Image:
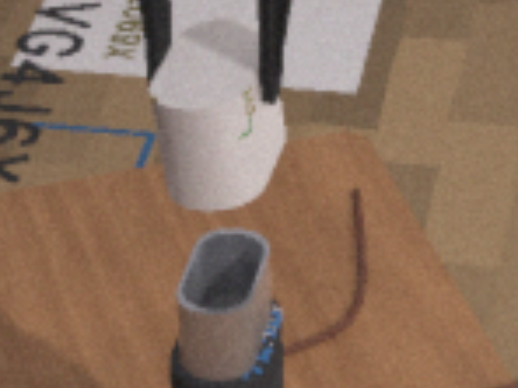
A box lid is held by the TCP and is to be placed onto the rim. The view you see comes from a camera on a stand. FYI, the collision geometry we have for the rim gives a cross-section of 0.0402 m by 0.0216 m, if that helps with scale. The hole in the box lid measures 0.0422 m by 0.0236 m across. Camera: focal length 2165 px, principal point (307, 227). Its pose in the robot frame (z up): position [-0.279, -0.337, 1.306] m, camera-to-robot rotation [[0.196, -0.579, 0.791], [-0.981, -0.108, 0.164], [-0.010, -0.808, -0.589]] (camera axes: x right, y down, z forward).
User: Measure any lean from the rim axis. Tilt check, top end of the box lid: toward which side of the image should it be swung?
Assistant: Right
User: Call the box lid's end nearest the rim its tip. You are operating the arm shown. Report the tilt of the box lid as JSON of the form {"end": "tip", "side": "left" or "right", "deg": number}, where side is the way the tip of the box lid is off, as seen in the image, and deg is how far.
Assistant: {"end": "tip", "side": "right", "deg": 6}
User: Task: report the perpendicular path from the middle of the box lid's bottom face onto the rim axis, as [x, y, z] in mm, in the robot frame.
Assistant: [-8.7, 0.1, 0.0]
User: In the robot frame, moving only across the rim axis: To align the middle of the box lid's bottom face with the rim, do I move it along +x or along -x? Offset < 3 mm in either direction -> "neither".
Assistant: -x
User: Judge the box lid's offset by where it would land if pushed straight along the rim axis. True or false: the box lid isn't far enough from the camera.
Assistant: False
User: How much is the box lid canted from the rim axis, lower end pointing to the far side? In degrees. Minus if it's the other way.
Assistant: -1
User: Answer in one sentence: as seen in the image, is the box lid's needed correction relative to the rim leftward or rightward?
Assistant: Its needed correction is leftward.
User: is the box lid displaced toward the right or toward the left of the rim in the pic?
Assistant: toward the right
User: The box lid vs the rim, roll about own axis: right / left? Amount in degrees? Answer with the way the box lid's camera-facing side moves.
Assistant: 2° left
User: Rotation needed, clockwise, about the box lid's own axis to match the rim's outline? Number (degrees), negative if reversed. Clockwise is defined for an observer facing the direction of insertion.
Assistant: -2
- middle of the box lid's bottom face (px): (227, 163)
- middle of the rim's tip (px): (223, 270)
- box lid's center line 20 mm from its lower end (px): (217, 102)
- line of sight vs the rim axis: 53°
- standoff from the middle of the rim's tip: 30.6 mm
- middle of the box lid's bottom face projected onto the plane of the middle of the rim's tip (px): (231, 252)
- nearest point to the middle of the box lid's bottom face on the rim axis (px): (220, 181)
